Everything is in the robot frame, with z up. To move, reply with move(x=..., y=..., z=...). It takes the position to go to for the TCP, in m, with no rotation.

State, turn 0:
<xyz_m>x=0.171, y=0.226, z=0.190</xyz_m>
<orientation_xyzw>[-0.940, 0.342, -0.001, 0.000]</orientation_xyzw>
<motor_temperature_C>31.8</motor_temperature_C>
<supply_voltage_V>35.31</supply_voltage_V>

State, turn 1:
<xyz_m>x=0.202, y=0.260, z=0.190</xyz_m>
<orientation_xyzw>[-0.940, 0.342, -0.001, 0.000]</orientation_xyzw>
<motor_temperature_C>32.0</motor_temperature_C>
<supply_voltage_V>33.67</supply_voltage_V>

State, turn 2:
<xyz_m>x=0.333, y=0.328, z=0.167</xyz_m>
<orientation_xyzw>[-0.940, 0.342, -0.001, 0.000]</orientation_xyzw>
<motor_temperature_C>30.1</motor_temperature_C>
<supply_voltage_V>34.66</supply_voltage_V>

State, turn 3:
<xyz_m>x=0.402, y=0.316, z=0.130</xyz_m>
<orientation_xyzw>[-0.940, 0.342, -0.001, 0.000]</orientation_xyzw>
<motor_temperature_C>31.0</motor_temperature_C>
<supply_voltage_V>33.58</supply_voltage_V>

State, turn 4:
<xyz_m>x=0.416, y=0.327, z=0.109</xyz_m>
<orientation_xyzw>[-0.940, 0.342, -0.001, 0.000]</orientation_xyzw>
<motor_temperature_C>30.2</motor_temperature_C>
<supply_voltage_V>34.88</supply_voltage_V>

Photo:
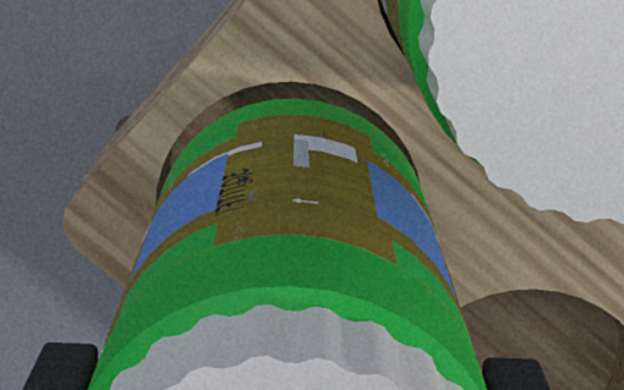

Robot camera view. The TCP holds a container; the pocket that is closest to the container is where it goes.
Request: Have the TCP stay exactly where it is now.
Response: move(x=0.416, y=0.327, z=0.109)
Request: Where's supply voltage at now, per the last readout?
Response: 34.88 V
